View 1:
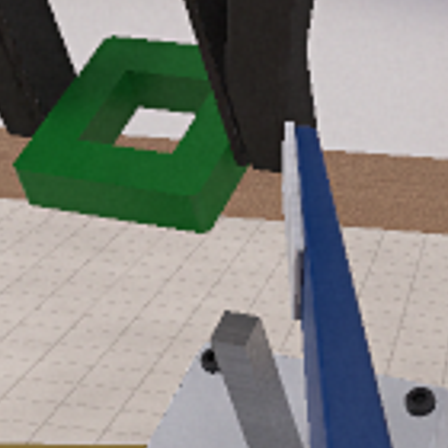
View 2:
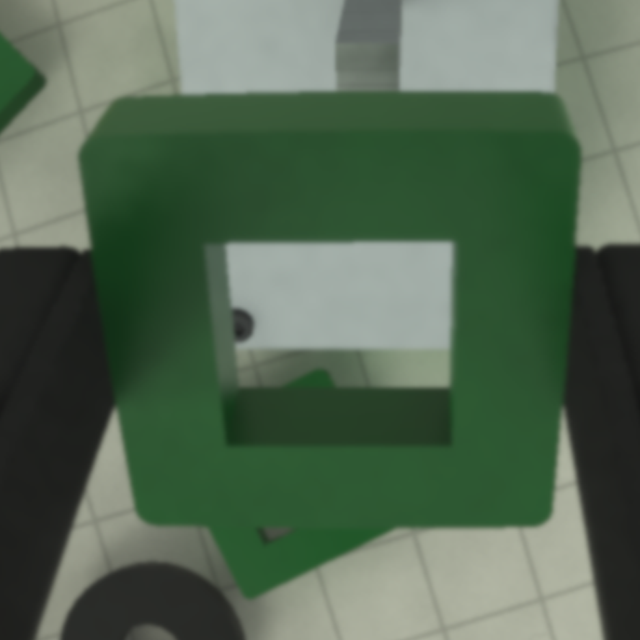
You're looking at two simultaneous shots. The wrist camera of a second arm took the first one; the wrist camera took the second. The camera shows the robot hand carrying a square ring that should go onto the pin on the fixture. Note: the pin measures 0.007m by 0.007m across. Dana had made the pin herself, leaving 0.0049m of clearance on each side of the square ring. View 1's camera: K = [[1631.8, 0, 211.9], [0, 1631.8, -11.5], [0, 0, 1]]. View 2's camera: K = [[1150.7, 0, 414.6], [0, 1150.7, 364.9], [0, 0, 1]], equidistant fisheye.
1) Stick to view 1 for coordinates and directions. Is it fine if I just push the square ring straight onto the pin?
Yes. It's lined up and straight, so slide it straight on.
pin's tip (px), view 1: (234, 328)
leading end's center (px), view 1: (161, 148)
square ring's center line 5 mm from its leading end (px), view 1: (153, 124)
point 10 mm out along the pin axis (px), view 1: (221, 289)
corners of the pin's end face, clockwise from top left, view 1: (225, 310), (260, 316), (244, 347), (209, 339)
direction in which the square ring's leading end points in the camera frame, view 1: [0.23, 0.79, 0.57]
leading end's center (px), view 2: (340, 294)
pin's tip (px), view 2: (367, 73)
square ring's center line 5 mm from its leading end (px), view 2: (336, 328)
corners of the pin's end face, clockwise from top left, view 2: (334, 43), (398, 43), (399, 102), (336, 103)
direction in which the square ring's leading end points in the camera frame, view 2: [0.00, -0.54, 0.84]
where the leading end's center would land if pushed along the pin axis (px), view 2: (363, 91)
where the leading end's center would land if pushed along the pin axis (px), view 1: (227, 337)
